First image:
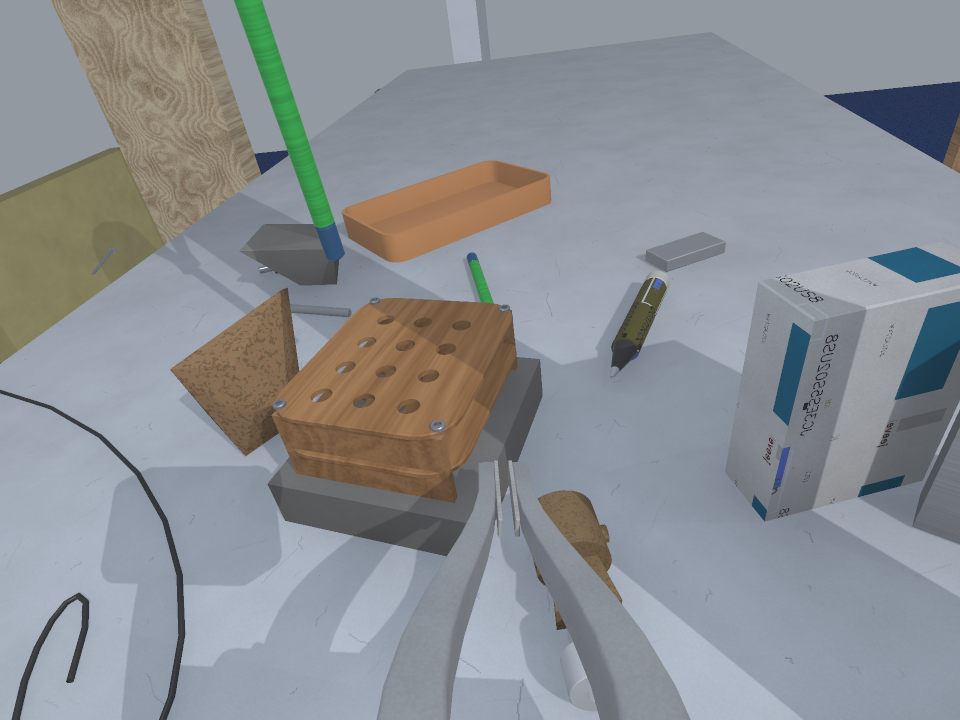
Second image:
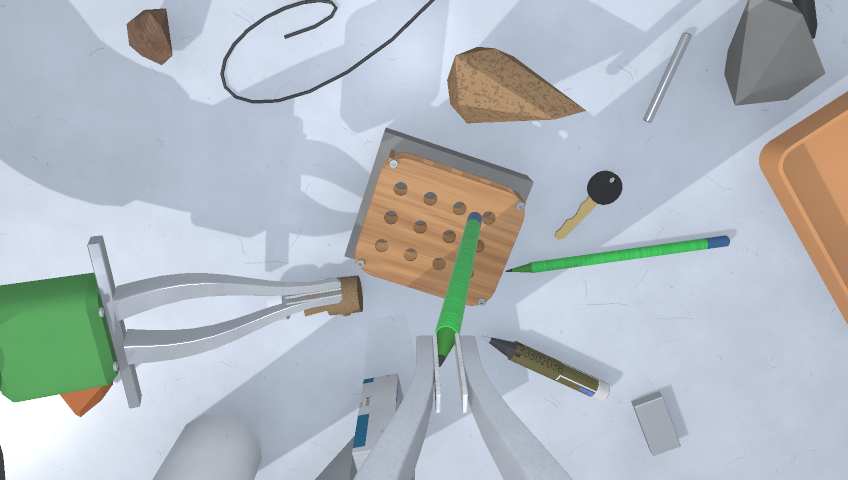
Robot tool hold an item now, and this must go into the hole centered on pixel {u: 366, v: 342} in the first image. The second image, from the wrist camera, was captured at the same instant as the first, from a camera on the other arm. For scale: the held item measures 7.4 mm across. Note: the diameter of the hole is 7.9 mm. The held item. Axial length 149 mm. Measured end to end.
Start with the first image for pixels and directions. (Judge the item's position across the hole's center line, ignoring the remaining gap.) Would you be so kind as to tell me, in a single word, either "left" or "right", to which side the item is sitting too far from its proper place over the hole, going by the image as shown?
left
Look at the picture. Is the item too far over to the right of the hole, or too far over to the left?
left
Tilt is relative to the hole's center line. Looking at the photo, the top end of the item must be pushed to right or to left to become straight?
right
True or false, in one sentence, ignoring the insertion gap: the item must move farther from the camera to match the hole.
False, it must not move farther from the camera.
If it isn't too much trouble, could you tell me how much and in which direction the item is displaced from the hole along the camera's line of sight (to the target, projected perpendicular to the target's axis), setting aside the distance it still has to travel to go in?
6 mm away from the camera
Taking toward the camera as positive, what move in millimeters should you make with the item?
6 mm
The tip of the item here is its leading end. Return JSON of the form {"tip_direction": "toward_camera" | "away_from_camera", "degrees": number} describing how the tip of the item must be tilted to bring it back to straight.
{"tip_direction": "toward_camera", "degrees": 8.8}
